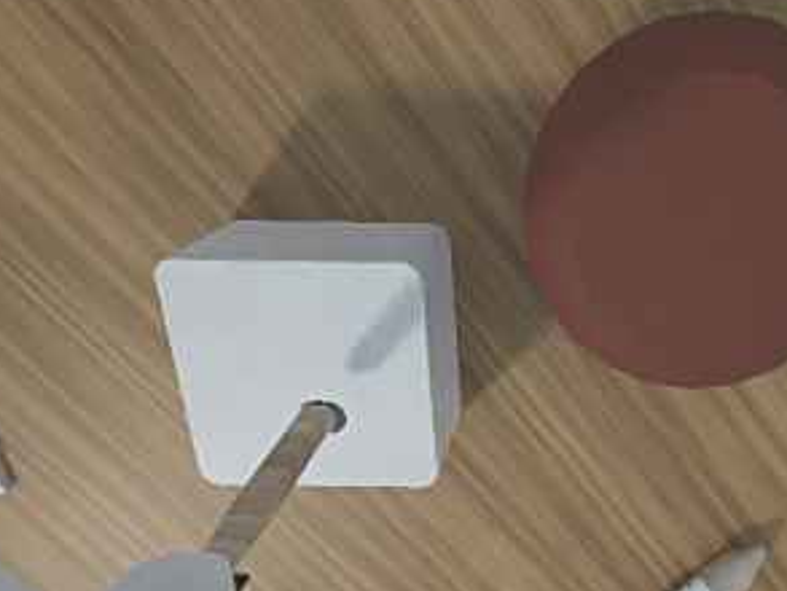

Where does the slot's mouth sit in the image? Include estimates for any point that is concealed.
(322,417)

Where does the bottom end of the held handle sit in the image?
(320,411)

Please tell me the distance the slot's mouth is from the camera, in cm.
26.1 cm

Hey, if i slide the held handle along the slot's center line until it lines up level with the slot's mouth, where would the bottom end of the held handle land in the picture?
(332,395)

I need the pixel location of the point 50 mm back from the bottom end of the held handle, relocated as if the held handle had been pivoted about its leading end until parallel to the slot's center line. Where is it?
(257,502)

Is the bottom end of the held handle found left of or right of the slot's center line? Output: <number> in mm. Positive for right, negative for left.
3.7

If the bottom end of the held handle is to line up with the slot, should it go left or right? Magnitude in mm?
left, 3.7 mm

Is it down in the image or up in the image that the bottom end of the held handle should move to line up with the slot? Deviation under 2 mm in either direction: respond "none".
down

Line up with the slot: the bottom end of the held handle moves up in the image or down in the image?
down

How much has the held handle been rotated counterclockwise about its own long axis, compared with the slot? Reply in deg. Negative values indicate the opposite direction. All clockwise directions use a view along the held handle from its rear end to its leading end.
0.0

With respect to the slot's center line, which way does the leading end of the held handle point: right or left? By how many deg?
left, 0.4 deg

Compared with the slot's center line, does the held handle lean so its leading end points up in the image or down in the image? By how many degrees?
0.0 deg
